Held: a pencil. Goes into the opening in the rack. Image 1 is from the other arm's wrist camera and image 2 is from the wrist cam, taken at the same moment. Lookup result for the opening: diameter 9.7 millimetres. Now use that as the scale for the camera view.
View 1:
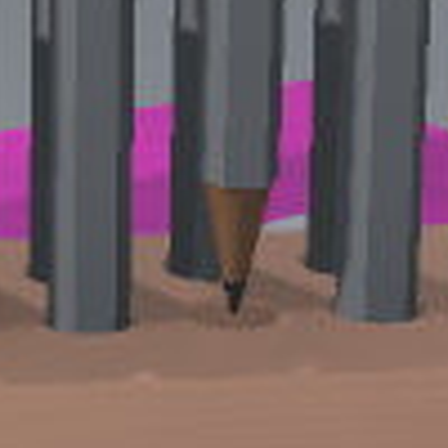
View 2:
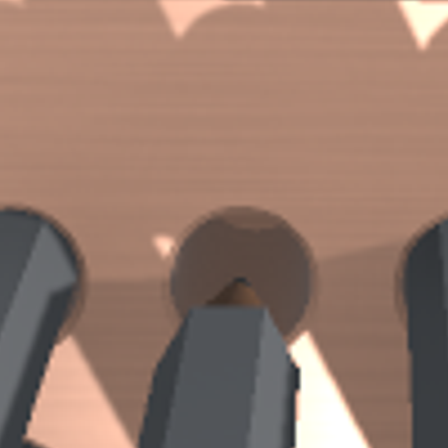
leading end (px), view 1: [233, 311]
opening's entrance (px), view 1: [233, 312]
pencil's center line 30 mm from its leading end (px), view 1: [241, 43]
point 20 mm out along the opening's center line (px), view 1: [238, 135]
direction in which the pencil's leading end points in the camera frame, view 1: [-0.01, 0.95, 0.31]
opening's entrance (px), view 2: [240, 285]
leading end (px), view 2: [240, 283]
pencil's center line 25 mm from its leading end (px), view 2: [217, 433]
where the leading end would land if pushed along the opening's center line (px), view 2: [240, 282]
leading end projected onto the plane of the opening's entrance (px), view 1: [233, 312]
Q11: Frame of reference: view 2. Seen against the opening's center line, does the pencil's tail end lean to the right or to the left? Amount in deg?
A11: 0°
